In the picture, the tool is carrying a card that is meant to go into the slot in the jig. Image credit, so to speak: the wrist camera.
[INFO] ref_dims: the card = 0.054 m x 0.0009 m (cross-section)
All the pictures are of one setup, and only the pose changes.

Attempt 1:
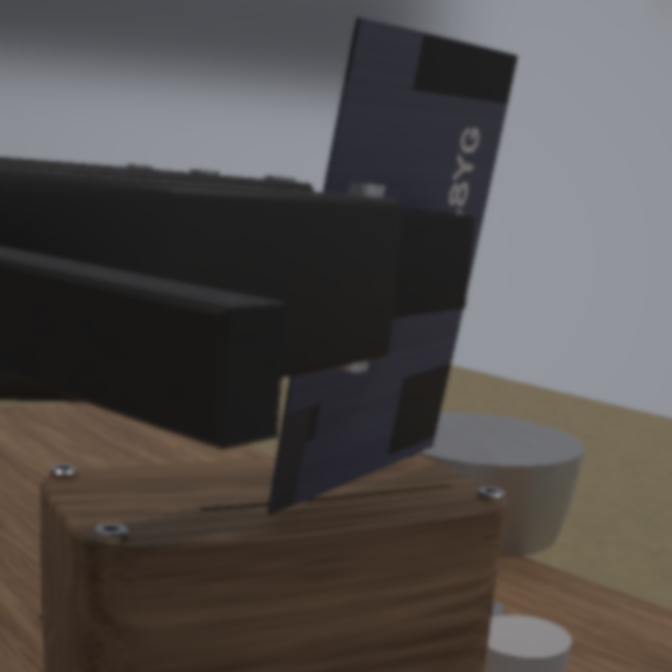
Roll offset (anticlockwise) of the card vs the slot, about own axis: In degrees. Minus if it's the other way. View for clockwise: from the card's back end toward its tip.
24
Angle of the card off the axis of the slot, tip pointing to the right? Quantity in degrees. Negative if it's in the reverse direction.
-6
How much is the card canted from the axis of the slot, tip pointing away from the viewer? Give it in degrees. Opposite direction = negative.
8
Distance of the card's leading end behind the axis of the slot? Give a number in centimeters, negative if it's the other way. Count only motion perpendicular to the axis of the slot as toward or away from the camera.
0.72
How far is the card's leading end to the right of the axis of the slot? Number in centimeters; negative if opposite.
0.43
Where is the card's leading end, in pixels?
(358, 477)
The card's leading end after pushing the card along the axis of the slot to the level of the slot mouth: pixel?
(357, 488)
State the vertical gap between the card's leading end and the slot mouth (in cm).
0.22 cm

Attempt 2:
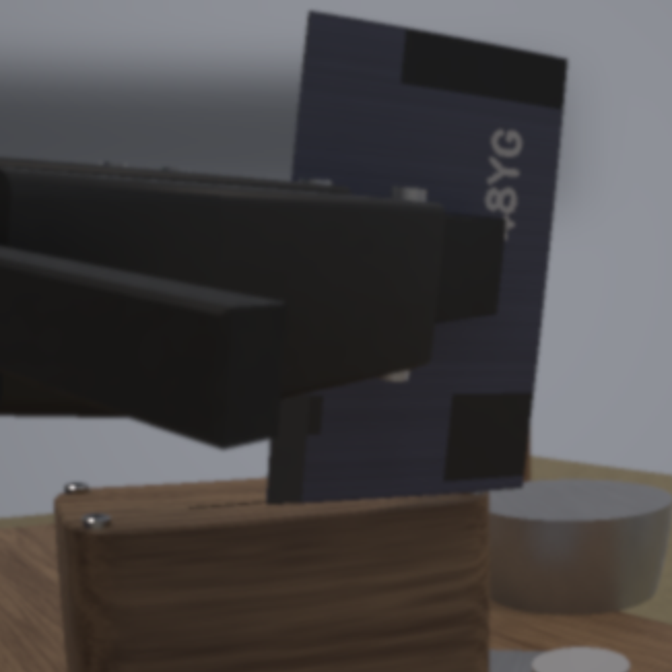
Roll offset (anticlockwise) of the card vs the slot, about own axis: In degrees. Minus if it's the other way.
2
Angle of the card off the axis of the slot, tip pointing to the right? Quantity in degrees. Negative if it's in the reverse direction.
-6
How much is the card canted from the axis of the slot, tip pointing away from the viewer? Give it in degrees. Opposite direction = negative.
7
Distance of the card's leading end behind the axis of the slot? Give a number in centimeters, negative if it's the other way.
-1.54
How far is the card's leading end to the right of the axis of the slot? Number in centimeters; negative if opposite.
1.60
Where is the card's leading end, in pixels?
(402, 497)
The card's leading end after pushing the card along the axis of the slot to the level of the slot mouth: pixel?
(402, 512)
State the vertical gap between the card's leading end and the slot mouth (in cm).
0.30 cm

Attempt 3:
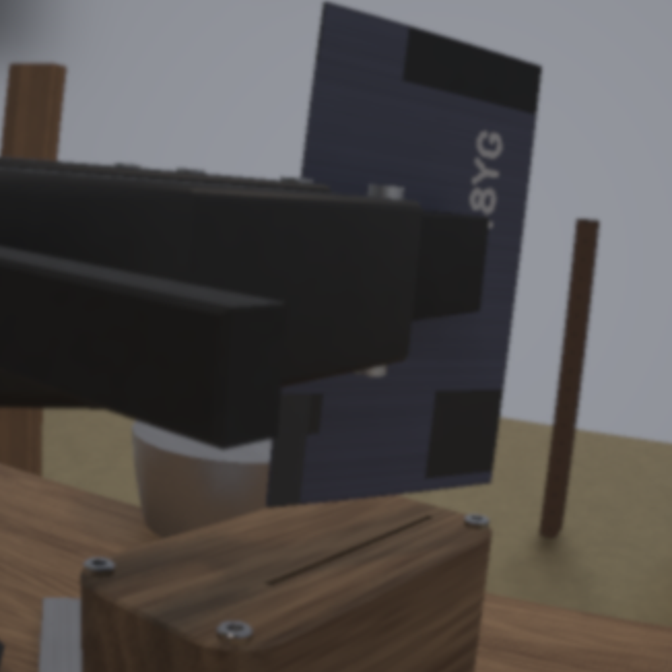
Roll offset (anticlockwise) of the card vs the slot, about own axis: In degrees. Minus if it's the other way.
-17
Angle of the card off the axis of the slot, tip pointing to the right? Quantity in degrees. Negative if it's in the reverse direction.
-1
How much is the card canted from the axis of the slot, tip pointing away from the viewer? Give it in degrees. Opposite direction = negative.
-2
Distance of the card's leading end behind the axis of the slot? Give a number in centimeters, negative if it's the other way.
-0.59
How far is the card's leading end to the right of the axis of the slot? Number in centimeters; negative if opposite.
0.48
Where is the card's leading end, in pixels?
(388, 495)
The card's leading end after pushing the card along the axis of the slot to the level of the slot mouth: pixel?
(382, 560)
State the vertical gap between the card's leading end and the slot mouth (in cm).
1.32 cm

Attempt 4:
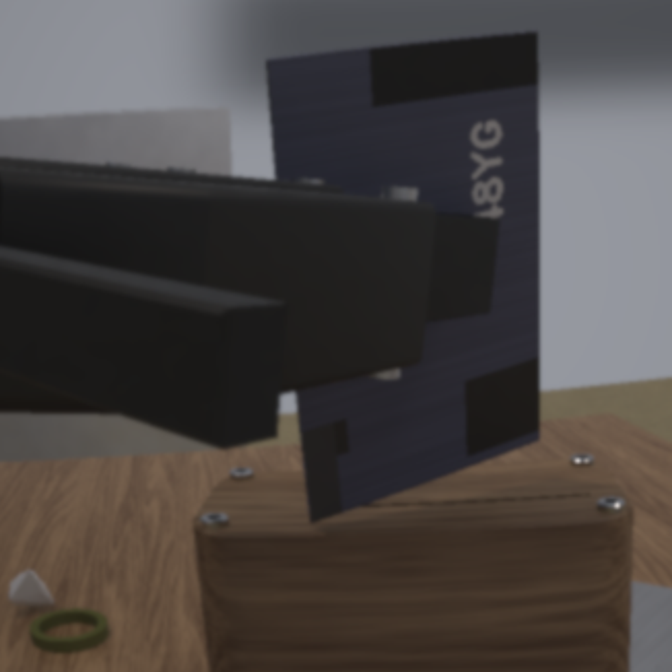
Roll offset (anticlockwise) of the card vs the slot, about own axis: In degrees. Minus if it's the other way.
30
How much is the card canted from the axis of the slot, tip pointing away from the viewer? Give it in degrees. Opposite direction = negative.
15
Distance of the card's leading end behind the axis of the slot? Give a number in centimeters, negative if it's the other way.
-0.02
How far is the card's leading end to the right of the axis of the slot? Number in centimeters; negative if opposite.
-0.46
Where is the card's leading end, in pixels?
(431, 480)
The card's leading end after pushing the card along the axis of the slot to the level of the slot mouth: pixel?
(432, 503)
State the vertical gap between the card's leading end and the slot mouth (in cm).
0.49 cm

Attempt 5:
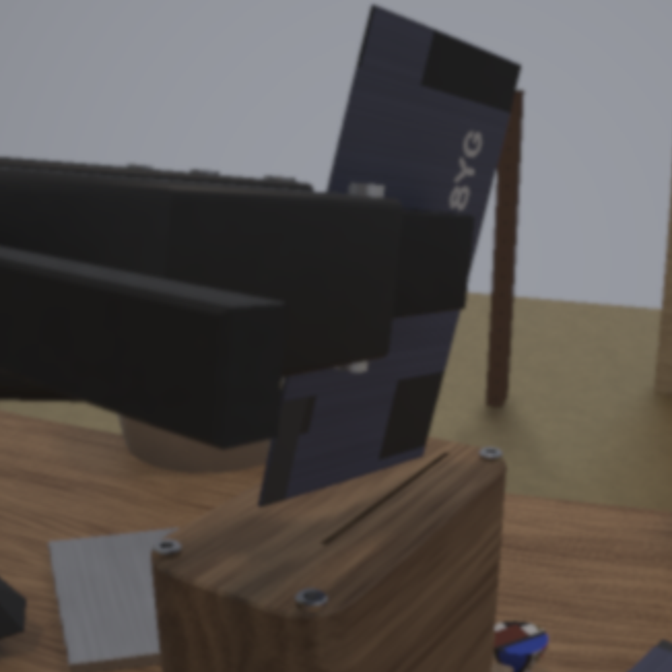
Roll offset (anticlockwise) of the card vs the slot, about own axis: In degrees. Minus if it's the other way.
-5
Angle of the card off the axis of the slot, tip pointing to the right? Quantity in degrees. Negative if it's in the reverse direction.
-12
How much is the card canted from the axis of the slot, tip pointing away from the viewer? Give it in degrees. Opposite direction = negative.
-2
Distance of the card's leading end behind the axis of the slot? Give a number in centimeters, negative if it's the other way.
-1.65
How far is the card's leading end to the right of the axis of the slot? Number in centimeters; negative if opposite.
-0.87
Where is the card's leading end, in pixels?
(349, 479)
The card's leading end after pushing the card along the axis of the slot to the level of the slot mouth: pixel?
(349, 527)
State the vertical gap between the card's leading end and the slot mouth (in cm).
1.06 cm

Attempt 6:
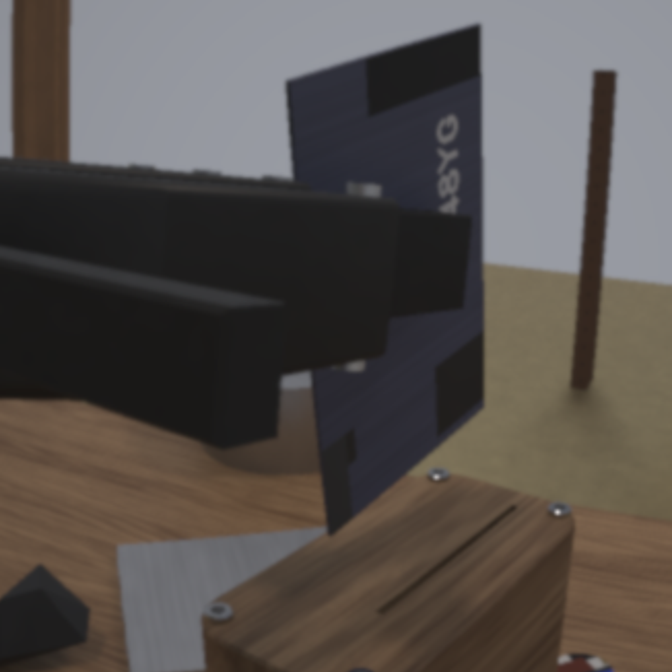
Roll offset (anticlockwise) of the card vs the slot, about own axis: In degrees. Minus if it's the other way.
-2
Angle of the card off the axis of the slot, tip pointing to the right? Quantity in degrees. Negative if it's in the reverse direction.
4
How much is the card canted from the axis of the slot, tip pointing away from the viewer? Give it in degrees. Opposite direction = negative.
11
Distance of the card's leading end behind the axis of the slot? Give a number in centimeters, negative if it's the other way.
0.57
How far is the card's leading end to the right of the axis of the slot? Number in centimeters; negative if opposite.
-0.94
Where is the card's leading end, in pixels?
(413, 467)
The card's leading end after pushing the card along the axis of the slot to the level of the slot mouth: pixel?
(410, 539)
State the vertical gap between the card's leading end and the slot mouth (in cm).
1.71 cm

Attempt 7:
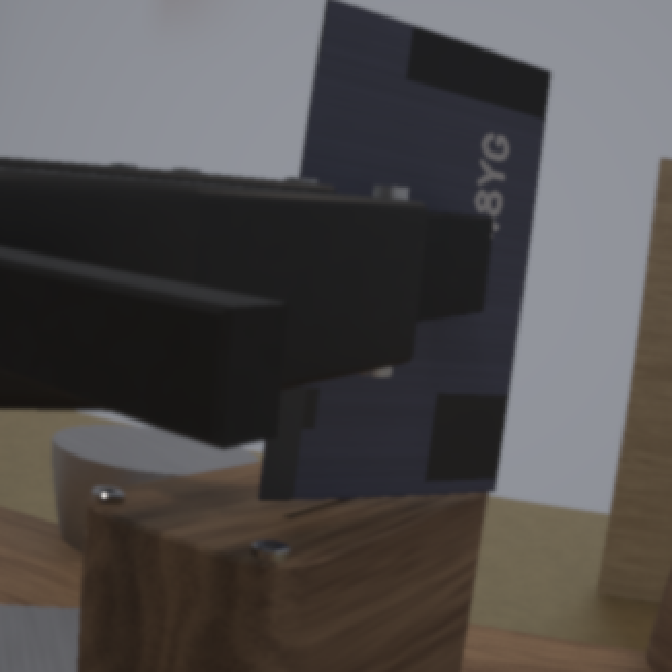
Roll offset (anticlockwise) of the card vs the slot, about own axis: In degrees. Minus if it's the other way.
-27
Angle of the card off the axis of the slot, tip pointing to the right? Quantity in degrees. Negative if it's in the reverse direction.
0
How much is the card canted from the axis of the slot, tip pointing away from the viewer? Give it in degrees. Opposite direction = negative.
0
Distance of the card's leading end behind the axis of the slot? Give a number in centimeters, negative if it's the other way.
-0.54
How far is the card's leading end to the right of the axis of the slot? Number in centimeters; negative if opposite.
0.43
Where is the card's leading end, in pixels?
(386, 496)
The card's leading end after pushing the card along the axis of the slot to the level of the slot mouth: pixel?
(385, 503)
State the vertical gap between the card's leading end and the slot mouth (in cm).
0.14 cm

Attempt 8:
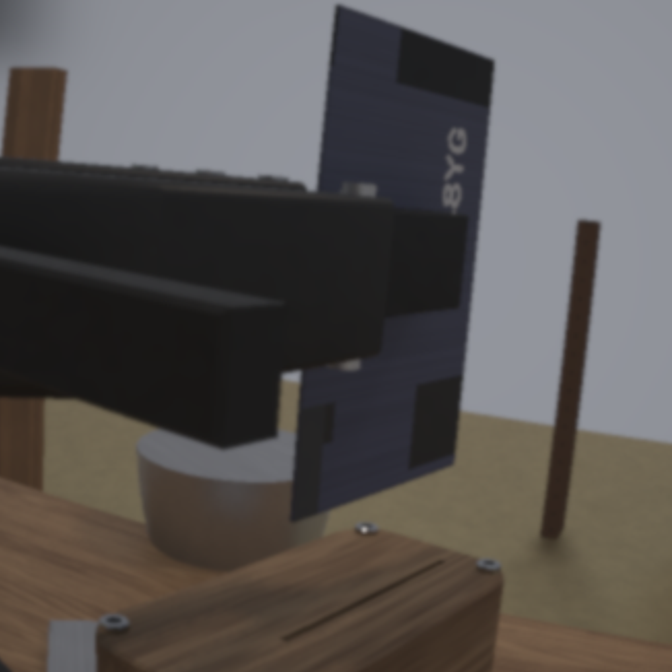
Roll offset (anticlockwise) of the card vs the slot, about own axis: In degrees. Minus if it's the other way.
0
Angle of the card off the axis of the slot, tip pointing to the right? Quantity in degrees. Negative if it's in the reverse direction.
0
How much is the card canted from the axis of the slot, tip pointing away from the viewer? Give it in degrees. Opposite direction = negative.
0
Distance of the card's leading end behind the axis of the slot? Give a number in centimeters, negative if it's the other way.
0.00
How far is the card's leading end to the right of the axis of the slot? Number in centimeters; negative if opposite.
0.00
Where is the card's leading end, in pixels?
(381, 491)
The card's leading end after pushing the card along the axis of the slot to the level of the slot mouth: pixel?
(371, 596)
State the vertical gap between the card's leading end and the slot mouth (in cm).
2.23 cm
